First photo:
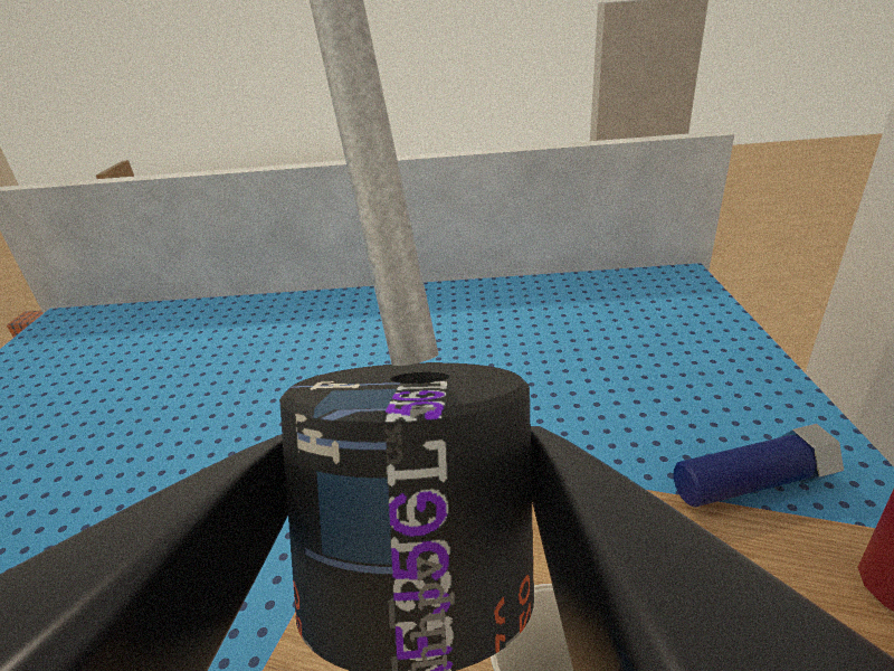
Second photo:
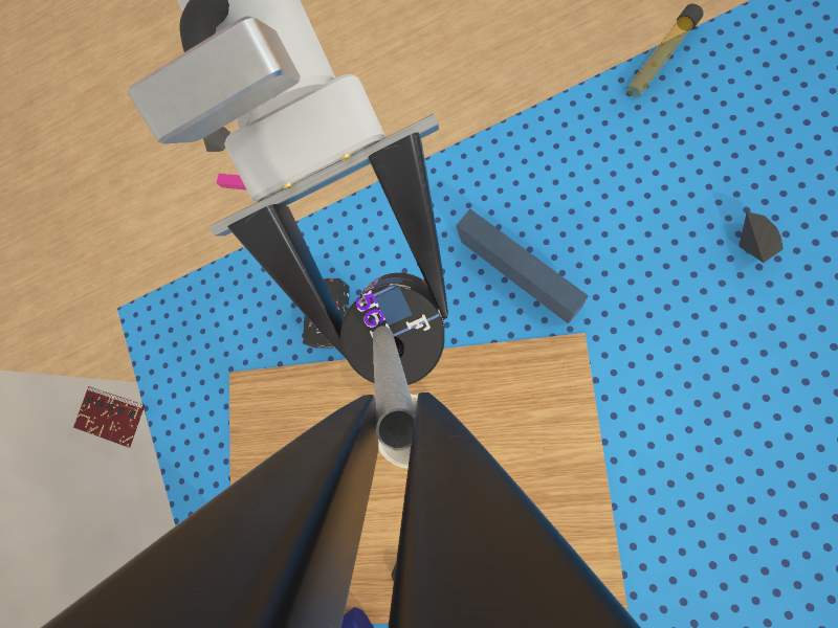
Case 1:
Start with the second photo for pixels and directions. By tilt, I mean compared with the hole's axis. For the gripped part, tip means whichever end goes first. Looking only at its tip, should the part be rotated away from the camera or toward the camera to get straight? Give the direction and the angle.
Toward the camera, 8°
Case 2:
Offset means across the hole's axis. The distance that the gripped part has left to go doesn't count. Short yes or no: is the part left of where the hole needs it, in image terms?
Yes
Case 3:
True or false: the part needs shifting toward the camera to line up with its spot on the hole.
False
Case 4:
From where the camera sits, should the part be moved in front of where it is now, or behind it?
behind
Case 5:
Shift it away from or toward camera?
Away
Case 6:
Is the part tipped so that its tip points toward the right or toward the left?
Its tip points toward the left.
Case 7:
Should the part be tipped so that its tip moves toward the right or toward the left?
Its tip should move toward the right.
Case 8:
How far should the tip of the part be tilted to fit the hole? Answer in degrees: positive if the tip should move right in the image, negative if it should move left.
+5°
